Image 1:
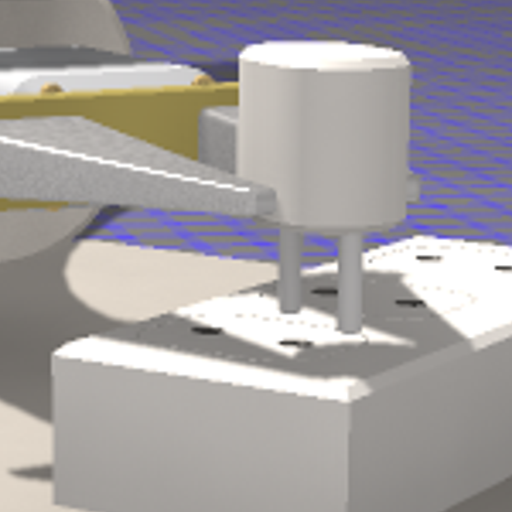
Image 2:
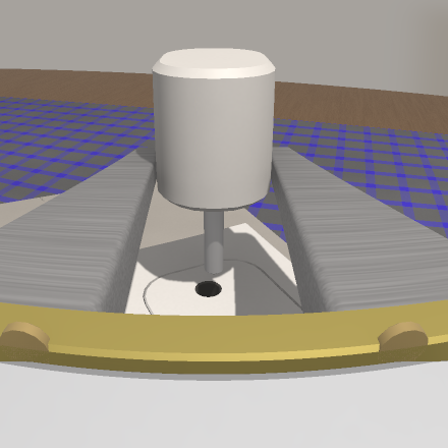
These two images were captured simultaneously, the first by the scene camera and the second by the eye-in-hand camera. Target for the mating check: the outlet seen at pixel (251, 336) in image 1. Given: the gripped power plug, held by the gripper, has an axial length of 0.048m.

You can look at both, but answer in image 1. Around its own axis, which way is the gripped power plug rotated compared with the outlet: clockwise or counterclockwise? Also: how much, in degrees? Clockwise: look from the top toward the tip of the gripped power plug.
Clockwise, 26.4 degrees
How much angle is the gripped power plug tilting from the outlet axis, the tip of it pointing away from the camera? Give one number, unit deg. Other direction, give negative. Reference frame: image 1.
0.0
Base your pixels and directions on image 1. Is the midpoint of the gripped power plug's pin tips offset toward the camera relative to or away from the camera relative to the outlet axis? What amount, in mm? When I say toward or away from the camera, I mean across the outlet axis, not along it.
Toward, 13.4 mm
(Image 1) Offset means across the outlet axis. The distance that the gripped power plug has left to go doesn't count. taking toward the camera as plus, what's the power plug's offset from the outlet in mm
+13.4 mm
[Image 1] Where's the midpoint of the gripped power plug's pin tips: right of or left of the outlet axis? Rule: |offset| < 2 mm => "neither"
Right
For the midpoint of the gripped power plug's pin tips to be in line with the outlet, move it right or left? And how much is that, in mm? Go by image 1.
Left, 12.1 mm
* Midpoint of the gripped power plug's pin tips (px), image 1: [318, 322]
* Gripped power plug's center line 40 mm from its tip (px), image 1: [323, 95]
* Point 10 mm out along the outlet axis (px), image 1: [252, 283]
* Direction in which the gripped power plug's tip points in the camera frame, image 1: [-0.02, 0.96, 0.28]
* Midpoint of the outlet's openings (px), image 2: [226, 311]
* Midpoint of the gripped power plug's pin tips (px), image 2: [213, 248]
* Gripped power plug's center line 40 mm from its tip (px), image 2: [213, 91]
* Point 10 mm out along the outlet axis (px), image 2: [227, 276]
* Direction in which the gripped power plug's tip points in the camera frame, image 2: [0.00, 0.95, 0.31]
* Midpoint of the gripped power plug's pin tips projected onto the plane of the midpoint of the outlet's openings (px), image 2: [213, 266]
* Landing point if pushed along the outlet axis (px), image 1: [318, 354]
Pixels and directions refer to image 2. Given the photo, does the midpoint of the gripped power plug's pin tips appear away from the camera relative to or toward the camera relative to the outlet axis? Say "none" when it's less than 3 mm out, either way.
Away
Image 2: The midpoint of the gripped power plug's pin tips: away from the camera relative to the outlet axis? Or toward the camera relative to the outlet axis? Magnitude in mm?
Away, 17.8 mm
